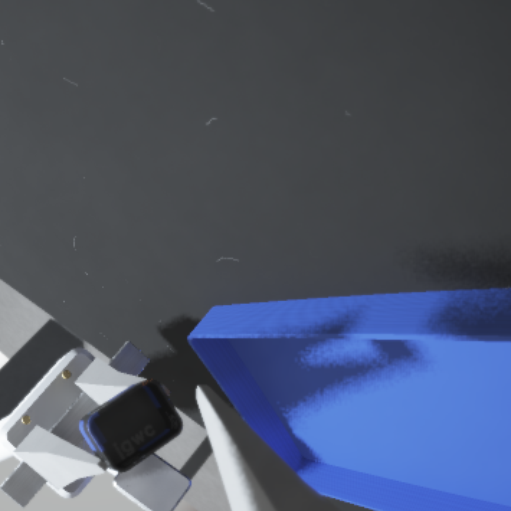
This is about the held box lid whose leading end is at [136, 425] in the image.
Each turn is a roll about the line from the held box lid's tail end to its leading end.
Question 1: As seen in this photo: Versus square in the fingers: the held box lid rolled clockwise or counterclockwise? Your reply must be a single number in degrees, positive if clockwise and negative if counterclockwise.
16

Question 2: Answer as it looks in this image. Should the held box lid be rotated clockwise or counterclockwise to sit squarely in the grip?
Counterclockwise

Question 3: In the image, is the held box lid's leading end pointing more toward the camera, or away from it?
Toward

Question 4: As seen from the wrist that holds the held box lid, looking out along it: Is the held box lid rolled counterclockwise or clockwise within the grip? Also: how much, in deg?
Counterclockwise, 16°
